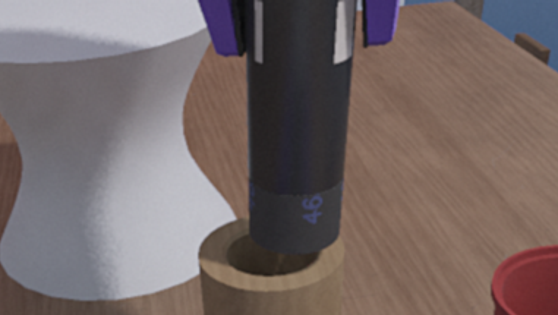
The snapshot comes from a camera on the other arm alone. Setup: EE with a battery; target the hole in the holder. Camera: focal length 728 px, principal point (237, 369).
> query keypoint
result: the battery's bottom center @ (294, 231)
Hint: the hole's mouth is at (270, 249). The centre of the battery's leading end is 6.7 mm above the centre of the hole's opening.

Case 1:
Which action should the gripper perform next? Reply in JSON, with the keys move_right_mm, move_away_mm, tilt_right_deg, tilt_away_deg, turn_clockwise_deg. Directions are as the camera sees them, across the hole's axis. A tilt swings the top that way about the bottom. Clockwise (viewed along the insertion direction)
{"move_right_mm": -5.6, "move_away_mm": 3.3, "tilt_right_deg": -2, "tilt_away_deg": 1, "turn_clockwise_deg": 0}
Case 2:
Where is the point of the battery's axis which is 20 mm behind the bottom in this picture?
(296, 149)
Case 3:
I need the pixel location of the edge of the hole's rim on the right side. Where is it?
(316, 248)
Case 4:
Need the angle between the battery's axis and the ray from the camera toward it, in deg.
59
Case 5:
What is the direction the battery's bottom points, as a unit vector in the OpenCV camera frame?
[0.03, 0.75, 0.66]
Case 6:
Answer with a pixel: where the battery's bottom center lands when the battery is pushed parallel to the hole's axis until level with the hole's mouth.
(294, 256)
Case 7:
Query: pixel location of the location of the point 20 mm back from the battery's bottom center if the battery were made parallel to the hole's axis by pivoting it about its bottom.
(293, 148)
